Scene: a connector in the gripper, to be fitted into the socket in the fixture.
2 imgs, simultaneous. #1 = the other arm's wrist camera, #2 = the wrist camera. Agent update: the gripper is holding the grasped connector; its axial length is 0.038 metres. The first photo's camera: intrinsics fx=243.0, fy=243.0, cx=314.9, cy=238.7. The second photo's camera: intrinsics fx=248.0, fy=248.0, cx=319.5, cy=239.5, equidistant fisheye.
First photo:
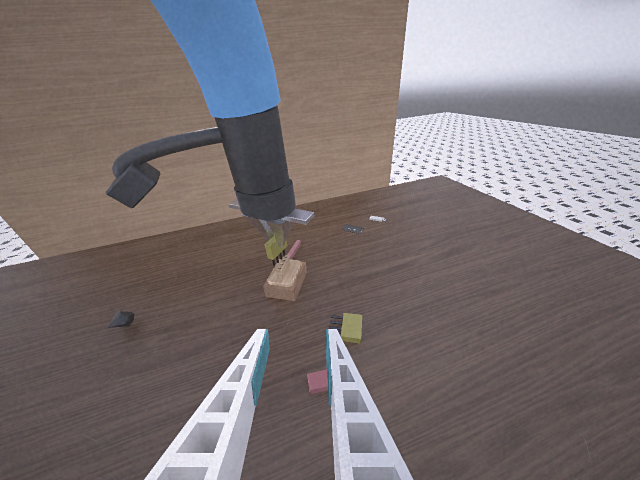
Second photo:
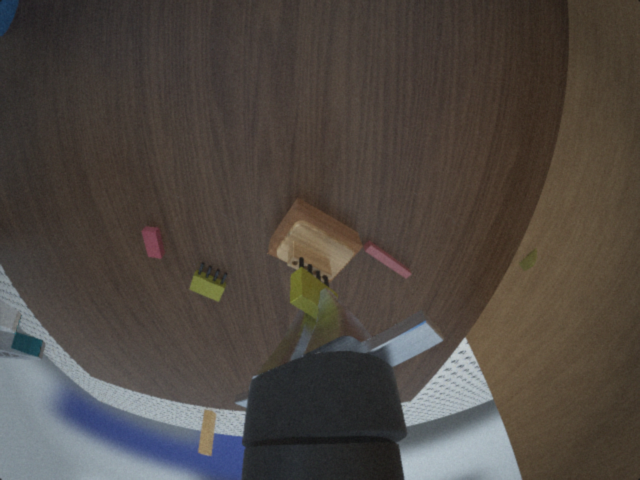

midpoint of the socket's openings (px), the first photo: (282, 262)
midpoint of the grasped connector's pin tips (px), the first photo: (279, 260)
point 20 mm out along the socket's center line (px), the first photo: (280, 250)
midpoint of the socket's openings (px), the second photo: (310, 270)
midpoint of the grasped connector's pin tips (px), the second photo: (313, 268)
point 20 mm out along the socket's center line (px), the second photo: (311, 291)
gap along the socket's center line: 2.1 mm
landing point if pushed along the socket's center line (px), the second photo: (313, 266)
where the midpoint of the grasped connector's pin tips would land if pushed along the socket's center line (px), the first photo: (279, 261)
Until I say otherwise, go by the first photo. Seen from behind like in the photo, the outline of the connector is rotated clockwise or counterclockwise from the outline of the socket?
clockwise
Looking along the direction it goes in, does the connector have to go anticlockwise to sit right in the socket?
Yes
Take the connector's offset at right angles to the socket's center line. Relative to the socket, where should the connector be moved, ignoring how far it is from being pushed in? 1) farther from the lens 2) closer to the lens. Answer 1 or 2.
2
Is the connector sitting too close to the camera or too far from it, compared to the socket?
Too far
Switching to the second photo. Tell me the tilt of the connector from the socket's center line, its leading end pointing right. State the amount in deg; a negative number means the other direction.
0
